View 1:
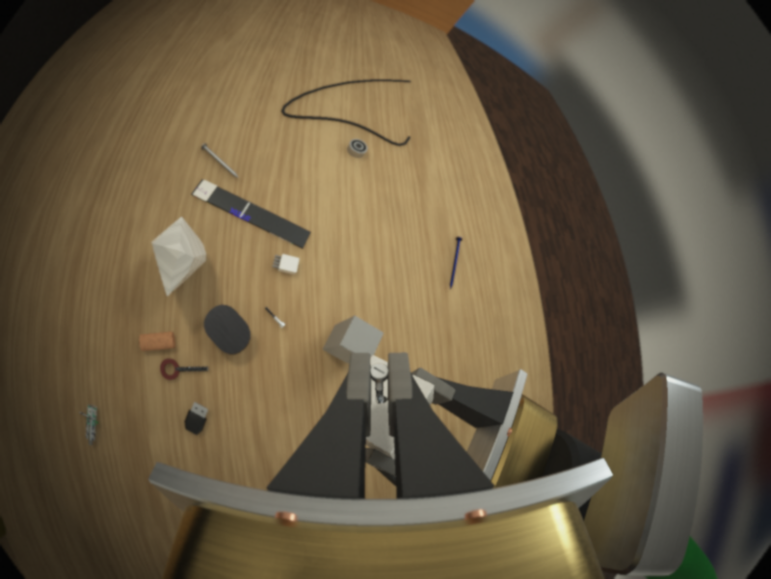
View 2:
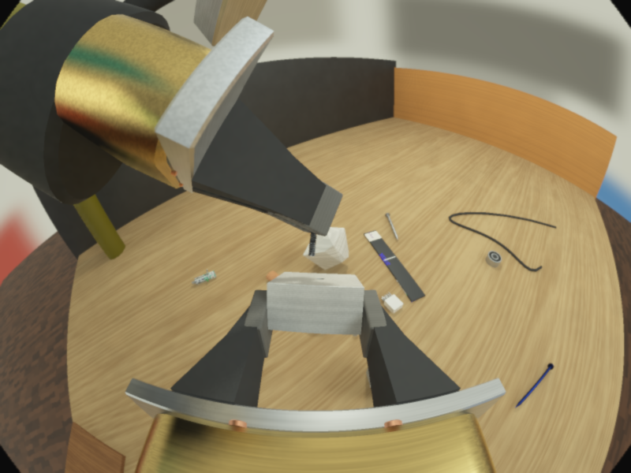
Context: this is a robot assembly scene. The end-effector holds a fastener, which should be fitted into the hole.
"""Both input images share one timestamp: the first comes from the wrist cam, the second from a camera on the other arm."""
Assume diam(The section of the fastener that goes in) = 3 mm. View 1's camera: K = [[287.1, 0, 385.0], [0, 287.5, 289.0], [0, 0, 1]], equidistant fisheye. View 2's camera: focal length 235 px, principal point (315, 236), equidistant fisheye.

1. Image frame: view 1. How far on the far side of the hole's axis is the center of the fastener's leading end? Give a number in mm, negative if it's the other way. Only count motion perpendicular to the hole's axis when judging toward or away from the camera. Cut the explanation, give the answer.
-3.9

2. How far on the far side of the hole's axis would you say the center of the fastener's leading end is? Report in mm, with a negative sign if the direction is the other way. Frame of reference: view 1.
-3.9

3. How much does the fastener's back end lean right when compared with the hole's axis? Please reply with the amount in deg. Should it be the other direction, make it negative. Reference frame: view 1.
+7

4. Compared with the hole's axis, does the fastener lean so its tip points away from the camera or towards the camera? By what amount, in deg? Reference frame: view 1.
away, 2°

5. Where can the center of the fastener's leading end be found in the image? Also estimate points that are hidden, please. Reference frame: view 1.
(379, 400)

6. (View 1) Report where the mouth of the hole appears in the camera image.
(383, 399)

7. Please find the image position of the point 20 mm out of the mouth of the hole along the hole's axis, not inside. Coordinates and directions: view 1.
(376, 378)

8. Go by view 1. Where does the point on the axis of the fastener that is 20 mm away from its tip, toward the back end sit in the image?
(379, 376)

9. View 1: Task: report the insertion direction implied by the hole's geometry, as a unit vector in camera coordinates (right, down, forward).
[0.11, 0.69, 0.71]

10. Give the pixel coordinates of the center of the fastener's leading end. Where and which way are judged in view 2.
(311, 255)

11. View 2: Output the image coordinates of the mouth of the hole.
(320, 278)

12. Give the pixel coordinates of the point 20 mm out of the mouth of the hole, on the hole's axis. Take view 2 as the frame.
(322, 229)

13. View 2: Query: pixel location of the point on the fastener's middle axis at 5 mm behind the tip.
(312, 243)

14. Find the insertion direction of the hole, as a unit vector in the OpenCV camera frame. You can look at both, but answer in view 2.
[-0.03, 1.00, -0.02]

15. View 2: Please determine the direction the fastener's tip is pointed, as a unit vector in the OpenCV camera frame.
[-0.09, 0.99, 0.09]

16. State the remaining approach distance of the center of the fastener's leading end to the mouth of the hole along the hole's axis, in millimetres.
9.3 mm

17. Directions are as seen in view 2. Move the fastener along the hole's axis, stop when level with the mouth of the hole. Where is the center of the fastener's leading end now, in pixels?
(310, 279)

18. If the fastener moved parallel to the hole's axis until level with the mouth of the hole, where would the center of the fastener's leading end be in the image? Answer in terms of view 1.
(382, 408)

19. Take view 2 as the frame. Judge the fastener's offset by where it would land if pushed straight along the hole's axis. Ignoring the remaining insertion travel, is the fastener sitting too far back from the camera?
No.

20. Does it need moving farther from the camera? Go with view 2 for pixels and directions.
Yes.
